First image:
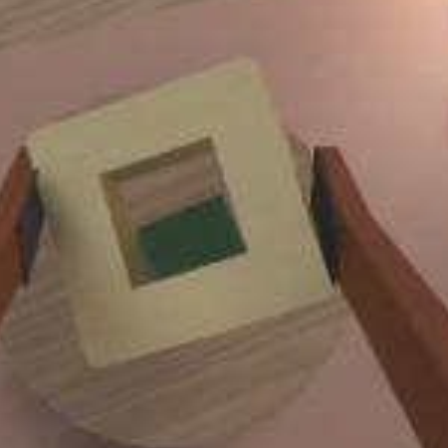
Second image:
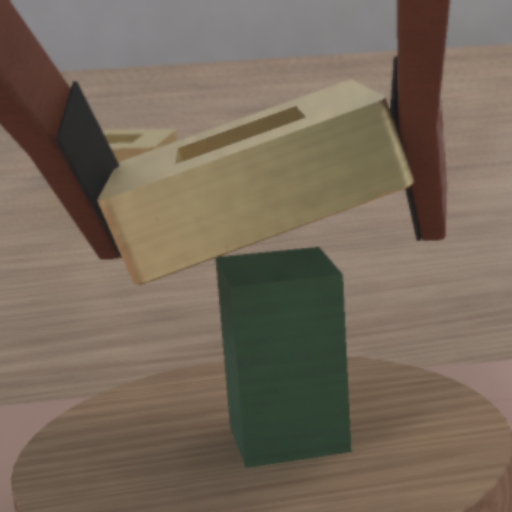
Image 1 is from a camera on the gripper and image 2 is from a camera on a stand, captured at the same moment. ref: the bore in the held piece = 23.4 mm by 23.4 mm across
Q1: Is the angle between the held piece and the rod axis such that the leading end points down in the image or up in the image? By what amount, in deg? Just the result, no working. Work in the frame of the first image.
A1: up, 1.4°
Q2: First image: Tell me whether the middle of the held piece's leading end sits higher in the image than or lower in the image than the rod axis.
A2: higher
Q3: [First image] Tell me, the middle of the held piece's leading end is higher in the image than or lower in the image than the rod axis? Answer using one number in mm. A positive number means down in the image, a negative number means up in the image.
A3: -6.5
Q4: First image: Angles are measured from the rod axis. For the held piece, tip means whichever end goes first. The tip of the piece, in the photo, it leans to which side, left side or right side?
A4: right
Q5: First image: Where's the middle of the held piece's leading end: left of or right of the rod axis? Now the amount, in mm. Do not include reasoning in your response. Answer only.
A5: left, 2.6 mm
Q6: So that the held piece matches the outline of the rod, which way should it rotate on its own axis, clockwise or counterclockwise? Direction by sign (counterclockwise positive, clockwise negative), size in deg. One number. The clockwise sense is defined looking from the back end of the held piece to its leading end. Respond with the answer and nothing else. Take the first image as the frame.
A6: 6.1
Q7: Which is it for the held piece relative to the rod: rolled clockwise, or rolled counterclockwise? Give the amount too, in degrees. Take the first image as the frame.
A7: clockwise, 6.1°
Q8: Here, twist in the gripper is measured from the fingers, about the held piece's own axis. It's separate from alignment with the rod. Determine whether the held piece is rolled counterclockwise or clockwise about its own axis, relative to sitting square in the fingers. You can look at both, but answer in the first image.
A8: counterclockwise
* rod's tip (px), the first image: (197, 252)
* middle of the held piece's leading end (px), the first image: (188, 218)
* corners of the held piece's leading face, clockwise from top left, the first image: (49, 145), (263, 69), (340, 293), (112, 364)
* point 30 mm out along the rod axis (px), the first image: (211, 242)
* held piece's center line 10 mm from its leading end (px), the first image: (177, 214)
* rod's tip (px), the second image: (277, 265)
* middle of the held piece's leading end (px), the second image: (268, 210)
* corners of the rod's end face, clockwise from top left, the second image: (215, 256), (319, 246), (343, 274), (230, 286)
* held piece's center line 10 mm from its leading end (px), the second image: (248, 158)
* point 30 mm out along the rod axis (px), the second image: (265, 95)
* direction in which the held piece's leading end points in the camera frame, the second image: [0.31, 0.89, 0.32]
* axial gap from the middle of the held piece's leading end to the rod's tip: 8.4 mm
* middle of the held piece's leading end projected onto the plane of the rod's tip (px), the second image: (271, 255)
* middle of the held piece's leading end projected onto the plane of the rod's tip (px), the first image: (185, 222)
